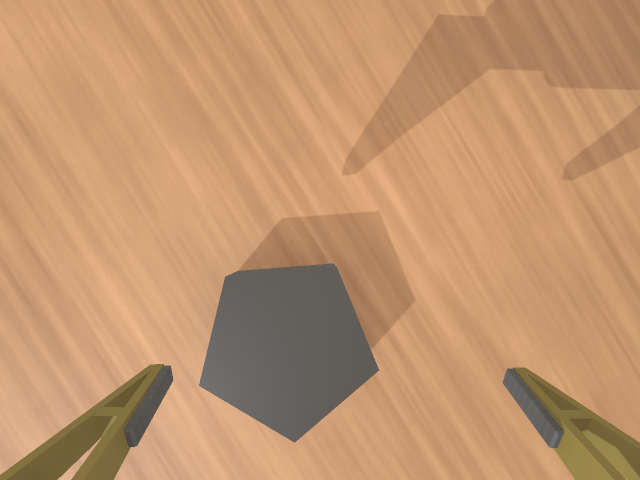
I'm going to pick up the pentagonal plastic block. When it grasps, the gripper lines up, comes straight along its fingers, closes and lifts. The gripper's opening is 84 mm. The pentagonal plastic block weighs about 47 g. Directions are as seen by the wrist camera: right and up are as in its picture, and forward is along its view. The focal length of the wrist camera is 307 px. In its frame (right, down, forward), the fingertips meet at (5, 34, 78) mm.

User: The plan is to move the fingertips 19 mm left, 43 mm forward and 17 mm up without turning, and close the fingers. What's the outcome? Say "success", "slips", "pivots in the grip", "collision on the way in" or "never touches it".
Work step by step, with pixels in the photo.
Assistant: Open fingertips: (178, 281) and (392, 285)
Their height above the table: 8 mm
Way in: clear.
The fingers overlap it by 12 mm from their tips.
Width at the pads: 47 mm
Once gripped, the pads press on it about 20° from head-on.
Weight: about 47 g
Center of mass: (289, 340)
The pads can hold that.
Answer: success
